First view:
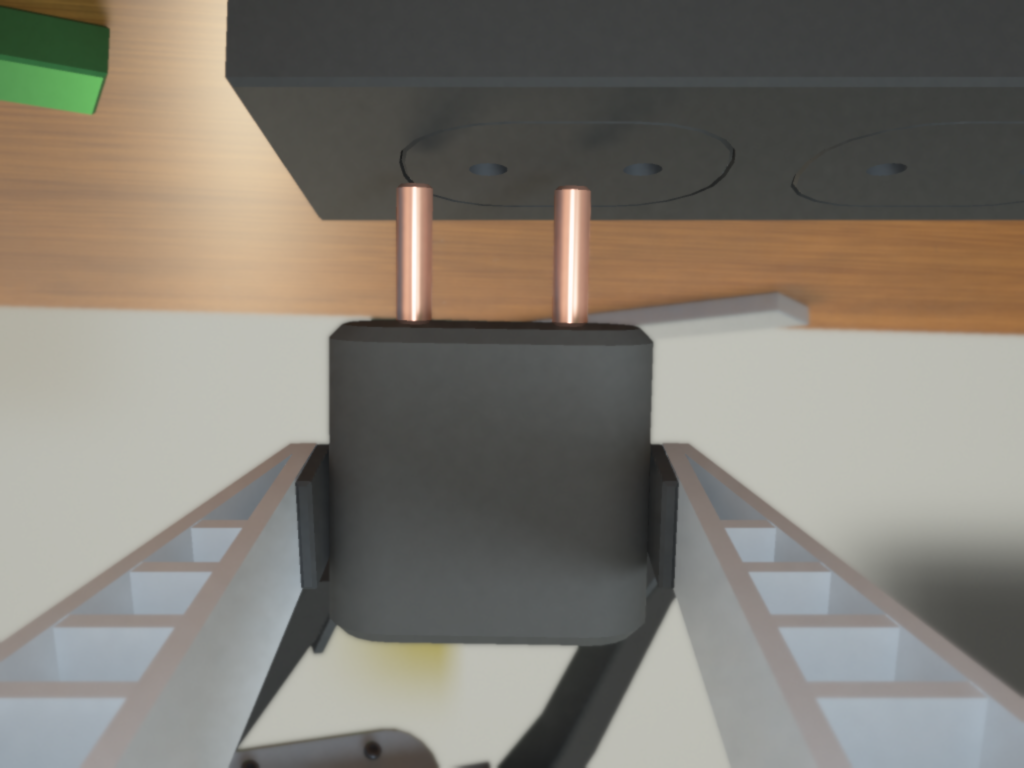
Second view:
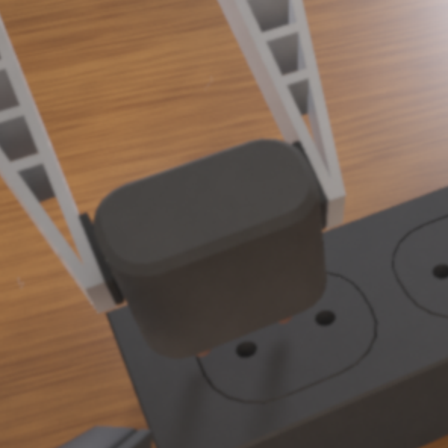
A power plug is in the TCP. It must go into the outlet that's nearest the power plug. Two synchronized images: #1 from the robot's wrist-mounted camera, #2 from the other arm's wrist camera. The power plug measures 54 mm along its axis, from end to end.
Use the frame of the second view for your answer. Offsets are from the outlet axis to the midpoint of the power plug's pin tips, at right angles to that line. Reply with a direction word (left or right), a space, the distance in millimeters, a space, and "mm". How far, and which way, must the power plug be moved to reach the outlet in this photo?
right 9.1 mm

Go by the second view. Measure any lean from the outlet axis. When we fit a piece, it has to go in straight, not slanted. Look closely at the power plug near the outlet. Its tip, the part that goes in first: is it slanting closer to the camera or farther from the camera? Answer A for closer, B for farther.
B
